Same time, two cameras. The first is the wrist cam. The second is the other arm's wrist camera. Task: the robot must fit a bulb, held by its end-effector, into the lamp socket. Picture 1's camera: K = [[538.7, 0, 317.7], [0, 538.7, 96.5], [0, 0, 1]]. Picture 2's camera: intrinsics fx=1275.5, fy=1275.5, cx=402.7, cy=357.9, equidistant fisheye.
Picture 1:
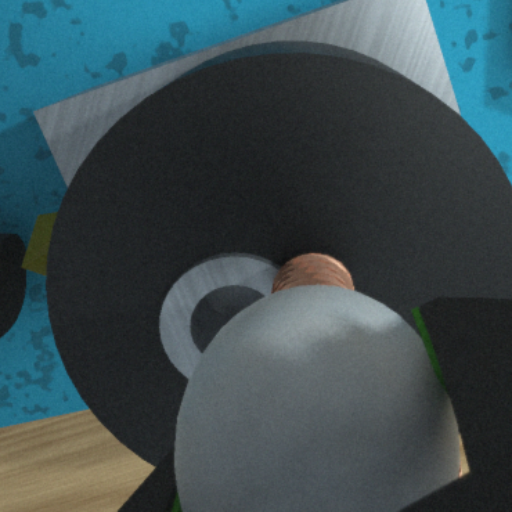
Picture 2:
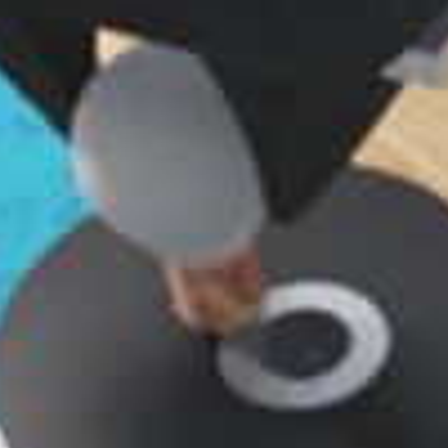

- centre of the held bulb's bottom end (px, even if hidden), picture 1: (312, 290)
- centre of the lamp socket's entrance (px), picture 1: (234, 326)
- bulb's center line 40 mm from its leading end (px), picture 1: (317, 439)
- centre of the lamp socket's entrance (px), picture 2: (302, 342)
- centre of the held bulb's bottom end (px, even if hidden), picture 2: (222, 301)
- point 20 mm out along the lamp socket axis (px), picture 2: (289, 260)
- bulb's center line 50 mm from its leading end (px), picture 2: (167, 86)
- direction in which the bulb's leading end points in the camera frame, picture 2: [0.08, 0.66, 0.75]
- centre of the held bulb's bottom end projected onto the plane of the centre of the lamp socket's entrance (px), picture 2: (224, 308)
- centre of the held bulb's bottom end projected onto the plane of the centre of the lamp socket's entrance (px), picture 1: (312, 286)
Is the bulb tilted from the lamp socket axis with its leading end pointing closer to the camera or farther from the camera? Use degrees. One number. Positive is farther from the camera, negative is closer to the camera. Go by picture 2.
2
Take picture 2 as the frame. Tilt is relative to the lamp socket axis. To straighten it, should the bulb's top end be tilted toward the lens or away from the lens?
Away from the lens, 2 degrees.
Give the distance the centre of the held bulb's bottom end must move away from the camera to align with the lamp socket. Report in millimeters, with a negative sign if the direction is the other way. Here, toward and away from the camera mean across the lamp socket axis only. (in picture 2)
-13
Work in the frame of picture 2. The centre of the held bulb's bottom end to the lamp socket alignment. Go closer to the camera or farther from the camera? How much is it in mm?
closer, 13 mm
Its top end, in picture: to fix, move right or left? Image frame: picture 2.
right
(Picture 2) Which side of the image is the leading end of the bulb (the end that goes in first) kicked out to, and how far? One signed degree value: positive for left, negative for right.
-2°
